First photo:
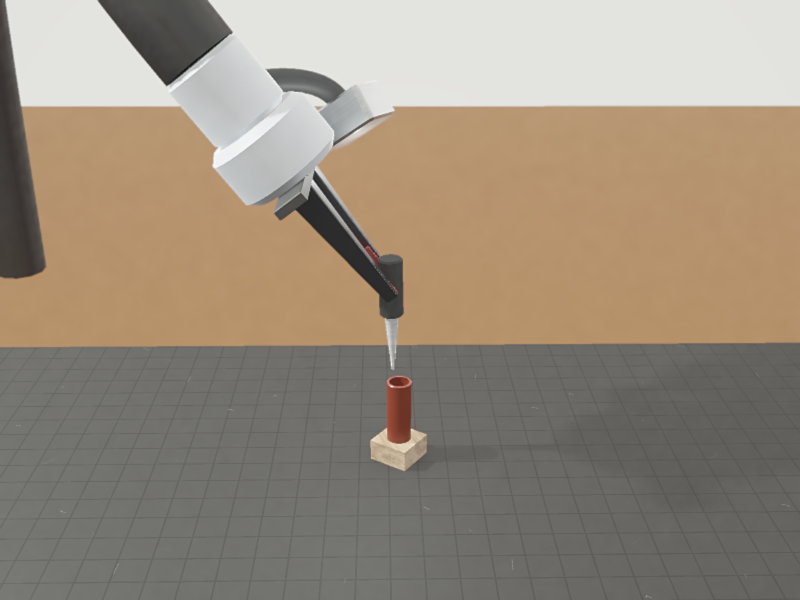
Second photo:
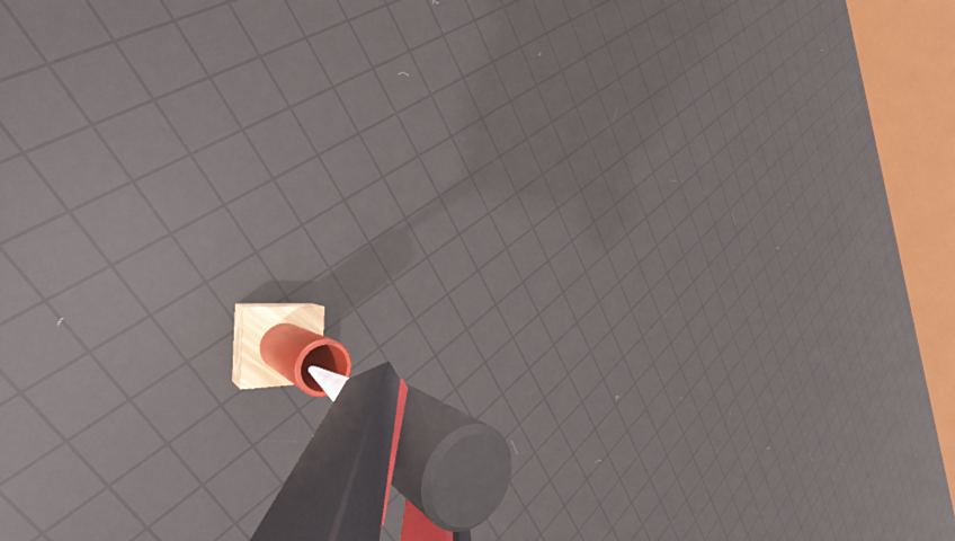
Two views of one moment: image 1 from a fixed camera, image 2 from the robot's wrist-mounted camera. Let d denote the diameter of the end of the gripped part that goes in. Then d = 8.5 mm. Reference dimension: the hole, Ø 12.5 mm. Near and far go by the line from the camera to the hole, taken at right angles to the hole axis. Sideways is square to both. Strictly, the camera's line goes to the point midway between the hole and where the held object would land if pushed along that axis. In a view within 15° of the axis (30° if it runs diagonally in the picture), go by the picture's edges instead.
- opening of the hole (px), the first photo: (399, 381)
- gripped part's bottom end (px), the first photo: (393, 368)
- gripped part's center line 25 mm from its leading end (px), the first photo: (392, 332)
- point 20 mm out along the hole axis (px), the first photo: (399, 352)
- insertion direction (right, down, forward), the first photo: [0.00, 0.92, 0.40]
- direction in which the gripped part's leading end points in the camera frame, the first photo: [0.02, 0.91, 0.41]
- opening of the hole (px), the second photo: (324, 368)
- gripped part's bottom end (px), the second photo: (312, 369)
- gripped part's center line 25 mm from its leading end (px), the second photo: (347, 393)
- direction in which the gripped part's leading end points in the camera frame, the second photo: [-0.55, -0.05, 0.83]
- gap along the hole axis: 6.6 mm
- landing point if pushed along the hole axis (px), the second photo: (304, 364)
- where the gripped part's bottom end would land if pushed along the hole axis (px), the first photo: (393, 378)

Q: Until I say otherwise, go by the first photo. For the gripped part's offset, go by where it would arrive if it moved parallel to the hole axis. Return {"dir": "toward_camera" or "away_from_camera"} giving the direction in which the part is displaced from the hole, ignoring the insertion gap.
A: {"dir": "away_from_camera"}

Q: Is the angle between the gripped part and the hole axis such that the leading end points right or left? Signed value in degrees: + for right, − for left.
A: 1

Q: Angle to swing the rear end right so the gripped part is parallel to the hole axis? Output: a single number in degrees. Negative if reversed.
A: 1

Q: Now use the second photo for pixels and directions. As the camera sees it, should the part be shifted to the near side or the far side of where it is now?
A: the far side

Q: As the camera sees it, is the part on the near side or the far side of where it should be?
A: the near side
